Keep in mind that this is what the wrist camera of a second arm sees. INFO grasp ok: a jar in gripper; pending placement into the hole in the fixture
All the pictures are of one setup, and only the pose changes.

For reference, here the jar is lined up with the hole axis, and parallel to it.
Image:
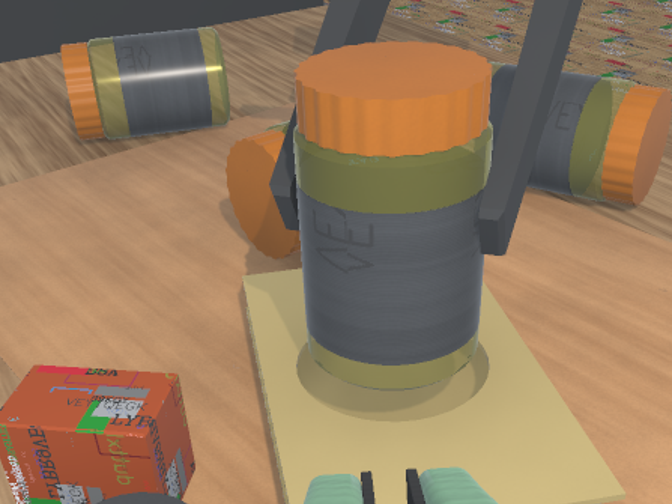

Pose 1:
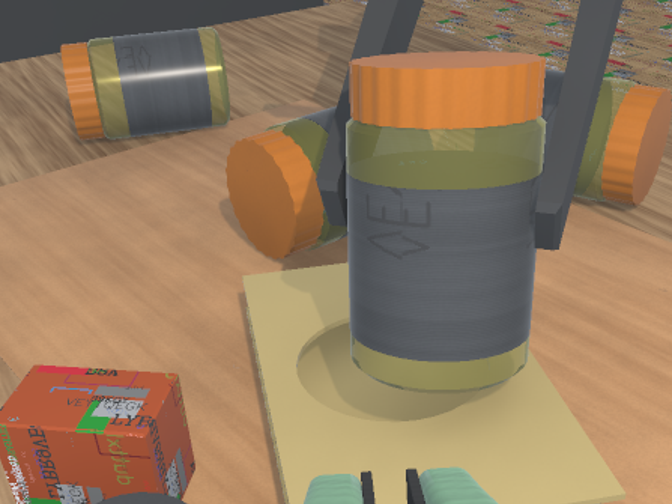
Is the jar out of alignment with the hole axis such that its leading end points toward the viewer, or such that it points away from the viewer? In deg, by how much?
10.9° toward
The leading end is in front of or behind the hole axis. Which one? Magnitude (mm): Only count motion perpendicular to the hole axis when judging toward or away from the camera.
9 mm in front
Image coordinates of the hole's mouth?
(392, 361)

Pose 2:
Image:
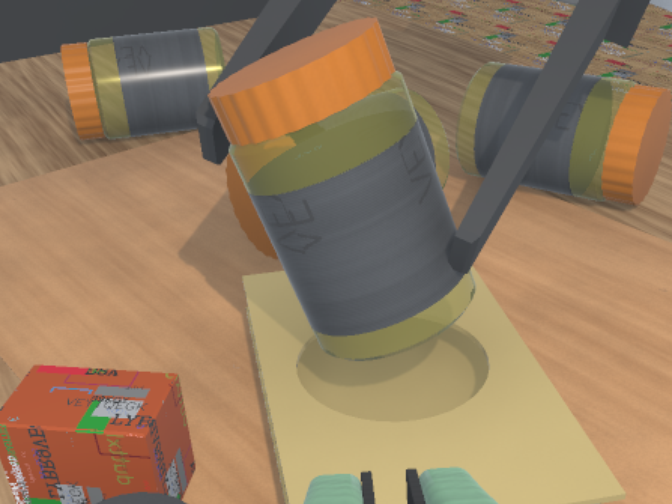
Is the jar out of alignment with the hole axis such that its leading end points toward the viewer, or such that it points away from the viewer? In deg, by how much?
4.8° toward
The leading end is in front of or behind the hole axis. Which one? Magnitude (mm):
8 mm behind
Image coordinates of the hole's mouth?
(392, 361)

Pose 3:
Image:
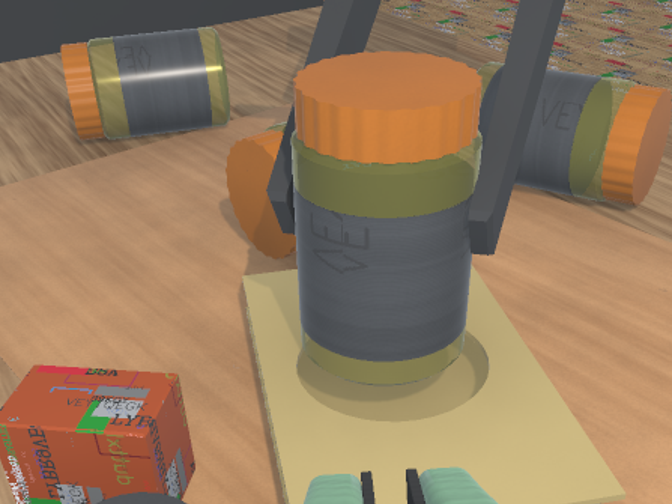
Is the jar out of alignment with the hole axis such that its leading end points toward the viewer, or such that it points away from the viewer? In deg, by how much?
0.5° away
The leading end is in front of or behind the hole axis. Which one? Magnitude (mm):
9 mm behind
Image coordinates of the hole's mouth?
(392, 361)

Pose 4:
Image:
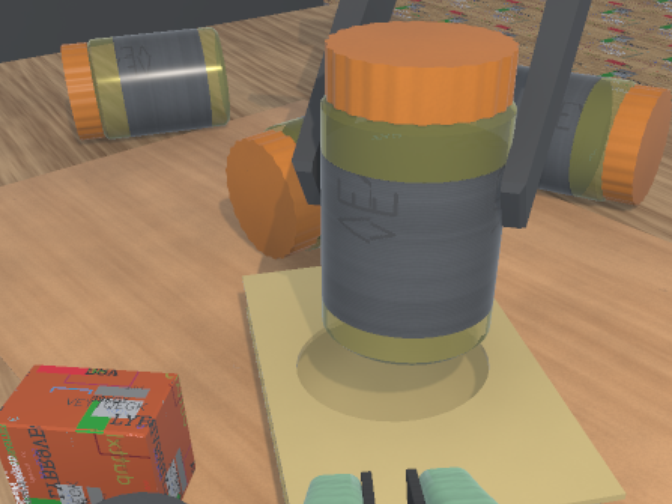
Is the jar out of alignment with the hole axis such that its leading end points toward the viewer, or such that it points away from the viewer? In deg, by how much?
1.7° toward
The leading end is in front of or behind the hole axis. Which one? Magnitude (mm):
6 mm behind
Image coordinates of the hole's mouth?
(392, 361)

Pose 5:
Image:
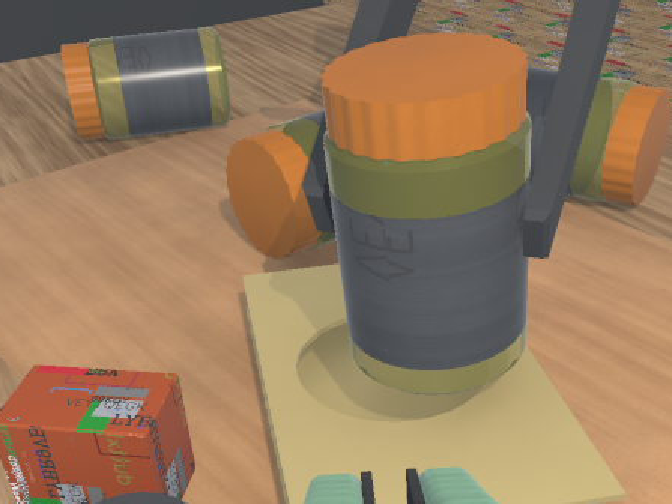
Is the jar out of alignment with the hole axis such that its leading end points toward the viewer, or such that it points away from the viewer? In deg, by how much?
2.3° away
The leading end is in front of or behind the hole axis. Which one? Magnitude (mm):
4 mm in front
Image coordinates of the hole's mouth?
(392, 361)

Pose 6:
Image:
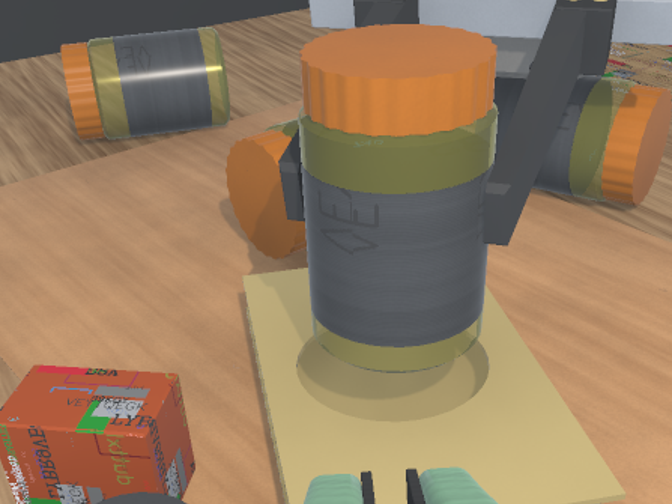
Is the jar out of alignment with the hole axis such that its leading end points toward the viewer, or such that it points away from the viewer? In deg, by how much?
0.0°
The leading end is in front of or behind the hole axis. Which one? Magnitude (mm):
3 mm behind
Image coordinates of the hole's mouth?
(392, 361)

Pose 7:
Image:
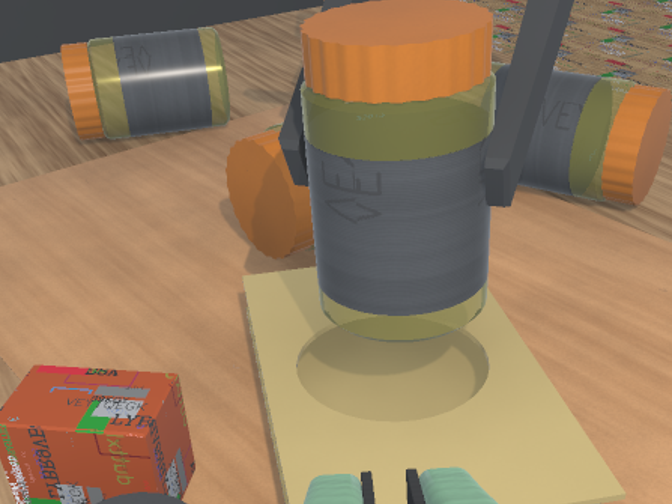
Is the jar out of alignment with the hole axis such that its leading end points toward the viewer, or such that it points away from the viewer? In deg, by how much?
0.5° toward
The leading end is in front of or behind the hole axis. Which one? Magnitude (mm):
11 mm behind
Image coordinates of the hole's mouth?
(392, 361)
